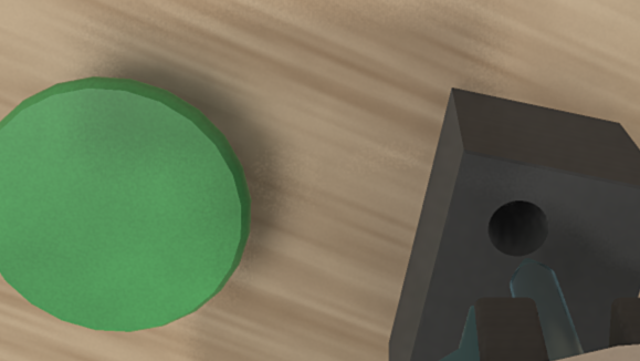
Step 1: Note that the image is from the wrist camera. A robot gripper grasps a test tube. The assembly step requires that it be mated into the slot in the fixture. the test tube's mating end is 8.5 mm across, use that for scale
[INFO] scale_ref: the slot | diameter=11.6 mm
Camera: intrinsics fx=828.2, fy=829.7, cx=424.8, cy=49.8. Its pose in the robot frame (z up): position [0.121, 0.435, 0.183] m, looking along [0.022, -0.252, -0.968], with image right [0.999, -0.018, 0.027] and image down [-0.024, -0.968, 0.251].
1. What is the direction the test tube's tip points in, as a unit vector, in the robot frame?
[0.00, -0.01, -1.00]
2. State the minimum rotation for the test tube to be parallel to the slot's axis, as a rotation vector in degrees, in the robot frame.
[0, 0, 0]
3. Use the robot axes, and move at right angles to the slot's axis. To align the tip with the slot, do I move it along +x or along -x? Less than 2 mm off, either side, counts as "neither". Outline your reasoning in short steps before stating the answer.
Move right ≈ 0.2 mm, along [0.96, 0.27, 0.00]
Move farther from the camera ≈ -5.1 mm, along [0.27, -0.96, 0.00]
x: 0.2 × 0.96 + -5.1 × 0.27 = -1.2 mm
So: neither
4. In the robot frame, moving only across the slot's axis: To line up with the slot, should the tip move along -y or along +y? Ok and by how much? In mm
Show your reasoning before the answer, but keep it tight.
Move right ≈ 0.2 mm, along [0.96, 0.27, 0.00]
Move farther from the camera ≈ -5.1 mm, along [0.27, -0.96, 0.00]
y: 0.2 × 0.27 + -5.1 × -0.96 = 5.0 mm
So: +y, 5.0 mm
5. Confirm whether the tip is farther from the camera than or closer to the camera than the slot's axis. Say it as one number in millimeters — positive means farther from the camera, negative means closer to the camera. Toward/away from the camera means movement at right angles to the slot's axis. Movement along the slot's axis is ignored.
+5.1
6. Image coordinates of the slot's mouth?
(518, 228)
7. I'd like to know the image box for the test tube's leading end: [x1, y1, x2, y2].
[521, 258, 533, 268]
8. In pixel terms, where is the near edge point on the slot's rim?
(510, 201)
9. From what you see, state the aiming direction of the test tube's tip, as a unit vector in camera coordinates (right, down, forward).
[-0.03, -0.24, 0.97]
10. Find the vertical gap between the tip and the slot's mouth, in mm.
4.2 mm
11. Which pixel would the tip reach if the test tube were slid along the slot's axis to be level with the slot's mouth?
(524, 252)
